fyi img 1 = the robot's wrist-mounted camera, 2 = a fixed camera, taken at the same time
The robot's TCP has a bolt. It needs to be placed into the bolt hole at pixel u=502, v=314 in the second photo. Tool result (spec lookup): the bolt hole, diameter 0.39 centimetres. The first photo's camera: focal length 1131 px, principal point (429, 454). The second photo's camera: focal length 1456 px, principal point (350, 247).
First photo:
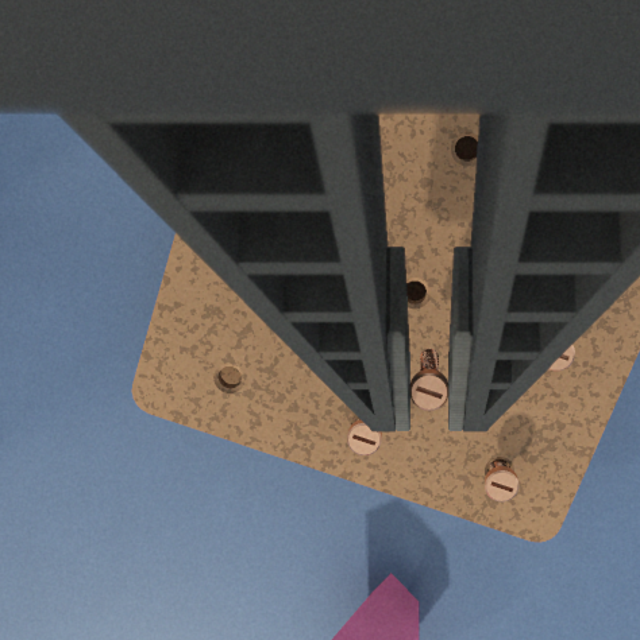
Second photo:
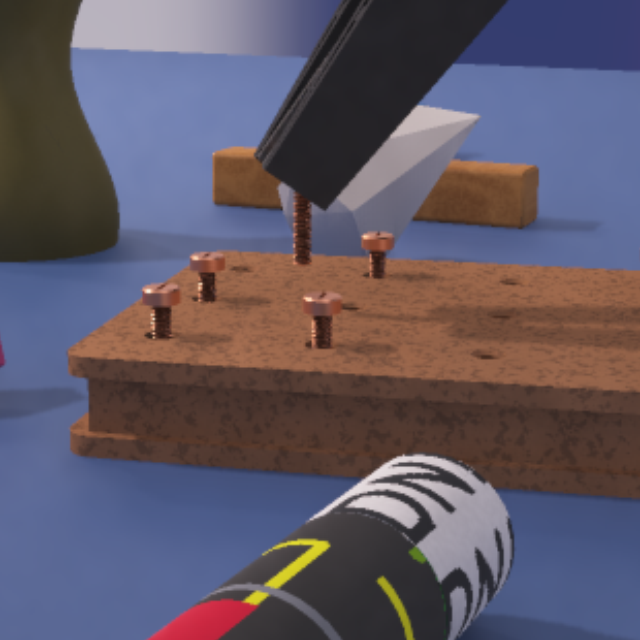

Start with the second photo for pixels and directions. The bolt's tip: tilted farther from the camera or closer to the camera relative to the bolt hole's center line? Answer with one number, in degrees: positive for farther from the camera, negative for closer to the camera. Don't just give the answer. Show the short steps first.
Tip at (302, 263)
10 mm back along its center line: (302, 200)
If it were straight, that would be at (302, 200)
The difference has a component of 0.0 px closer to the camera
At about 1.13 px/mm, that's 0.0 / 1.13 = 0.0 mm
Its rear end leans asin(0.0 / 10) = 0° that way
Final answer: 0
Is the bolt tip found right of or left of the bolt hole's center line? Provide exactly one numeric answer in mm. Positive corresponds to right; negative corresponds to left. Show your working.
Tip at (302, 263), bolt hole at (502, 314)
Gap along the axis ≈ 7.9 mm
Pushed straight in, it lands at (302, 311)
Its miss has a component of 200.6 px left
Scale that way ≈ 6.29 px/mm
Offset = 200.6 / 6.29 = 31.9 mm
Final answer: -31.9
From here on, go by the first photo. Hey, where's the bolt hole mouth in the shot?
(467, 149)
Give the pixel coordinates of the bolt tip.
(429, 356)
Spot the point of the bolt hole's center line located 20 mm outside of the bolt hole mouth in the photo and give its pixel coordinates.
(471, 163)
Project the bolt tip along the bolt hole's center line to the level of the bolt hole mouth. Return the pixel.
(429, 343)
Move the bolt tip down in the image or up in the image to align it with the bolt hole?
up
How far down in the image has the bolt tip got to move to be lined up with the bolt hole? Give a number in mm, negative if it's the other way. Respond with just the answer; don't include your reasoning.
-31.3
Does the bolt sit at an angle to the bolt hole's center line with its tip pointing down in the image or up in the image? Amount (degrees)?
0 deg
